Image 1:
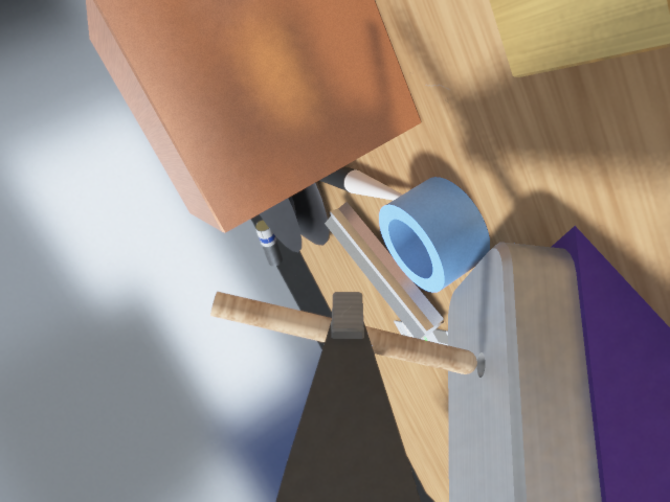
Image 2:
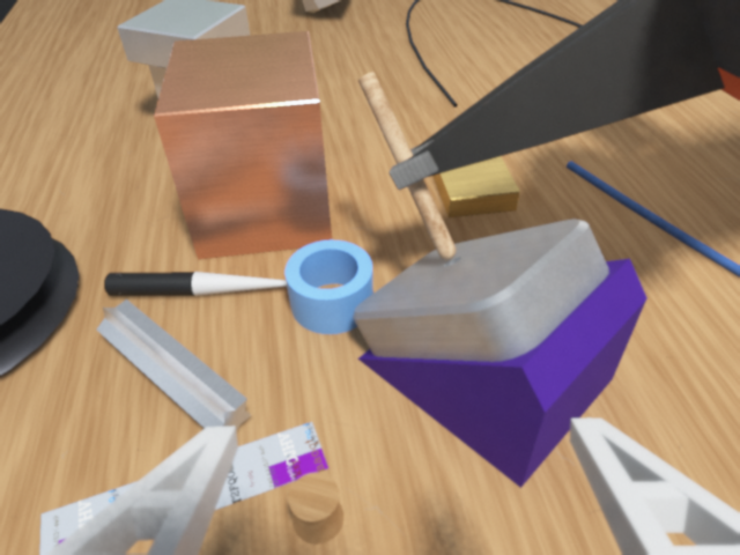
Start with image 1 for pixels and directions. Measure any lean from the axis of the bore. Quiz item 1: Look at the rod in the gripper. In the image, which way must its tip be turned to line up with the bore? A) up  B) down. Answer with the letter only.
A
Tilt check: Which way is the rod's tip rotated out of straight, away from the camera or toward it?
The tip is rotated 5.9° away from the camera.
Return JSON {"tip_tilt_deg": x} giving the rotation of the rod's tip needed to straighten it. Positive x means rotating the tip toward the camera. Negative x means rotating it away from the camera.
{"tip_tilt_deg": 5.9}
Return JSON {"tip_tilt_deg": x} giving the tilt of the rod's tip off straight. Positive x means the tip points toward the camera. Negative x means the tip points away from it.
{"tip_tilt_deg": -5.9}
